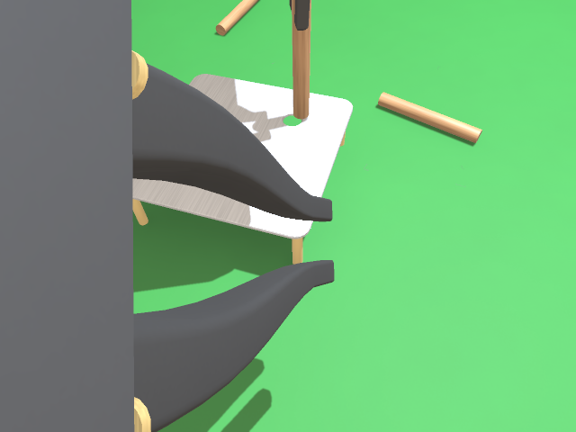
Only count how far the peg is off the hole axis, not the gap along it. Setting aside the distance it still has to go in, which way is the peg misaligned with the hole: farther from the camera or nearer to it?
Farther
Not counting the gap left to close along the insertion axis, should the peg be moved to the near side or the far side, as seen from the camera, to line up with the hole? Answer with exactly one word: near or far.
near
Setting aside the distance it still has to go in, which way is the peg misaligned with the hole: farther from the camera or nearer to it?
Farther
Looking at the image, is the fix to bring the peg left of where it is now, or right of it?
The fix is to bring it left.
